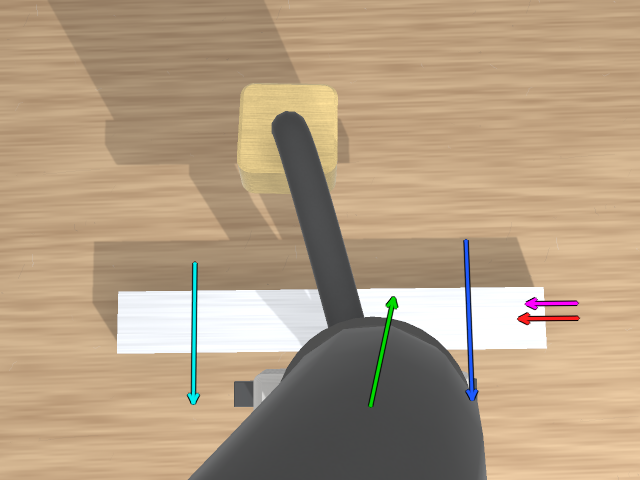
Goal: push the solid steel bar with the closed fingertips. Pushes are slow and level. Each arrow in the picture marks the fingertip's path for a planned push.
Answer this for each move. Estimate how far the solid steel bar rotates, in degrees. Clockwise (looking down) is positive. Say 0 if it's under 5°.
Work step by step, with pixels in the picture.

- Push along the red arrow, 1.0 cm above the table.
Center of mass: (331, 320)
Path: (577, 318) to (519, 318)
The line of the push goes through the center of mass.
That leaves almost no lever to turn it.
Answer: 0
